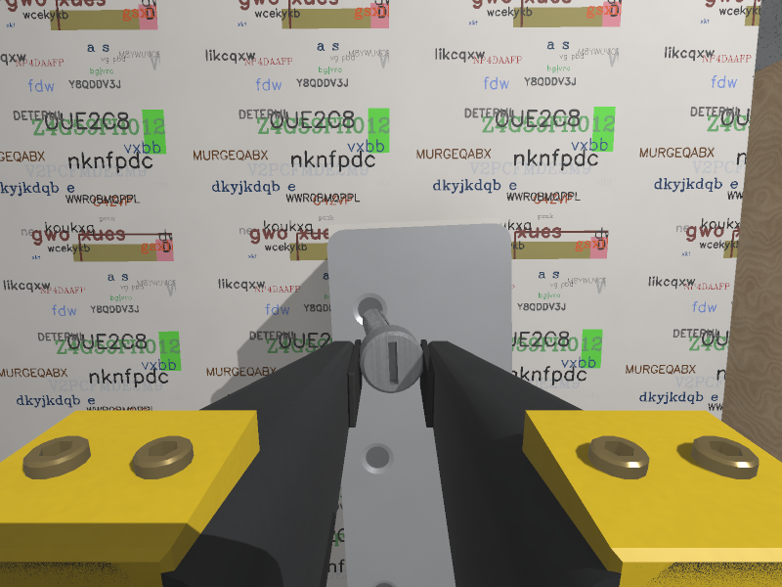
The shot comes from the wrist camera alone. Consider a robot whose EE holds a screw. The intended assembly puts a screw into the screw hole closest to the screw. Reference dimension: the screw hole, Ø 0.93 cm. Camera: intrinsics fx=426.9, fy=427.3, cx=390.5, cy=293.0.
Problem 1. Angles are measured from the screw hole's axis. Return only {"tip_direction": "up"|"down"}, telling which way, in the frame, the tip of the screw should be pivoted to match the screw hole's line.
{"tip_direction": "down"}
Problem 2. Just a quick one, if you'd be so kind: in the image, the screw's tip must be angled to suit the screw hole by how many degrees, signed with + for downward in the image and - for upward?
+3°
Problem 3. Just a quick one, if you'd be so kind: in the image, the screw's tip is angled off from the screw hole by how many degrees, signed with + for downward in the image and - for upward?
-3°
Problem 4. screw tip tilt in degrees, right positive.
-8
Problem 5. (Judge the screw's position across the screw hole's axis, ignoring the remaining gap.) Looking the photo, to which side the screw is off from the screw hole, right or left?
Right
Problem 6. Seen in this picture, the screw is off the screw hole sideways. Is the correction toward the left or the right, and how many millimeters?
Toward the left, 2 mm
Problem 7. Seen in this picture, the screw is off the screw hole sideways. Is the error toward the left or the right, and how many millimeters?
Toward the right, 2 mm
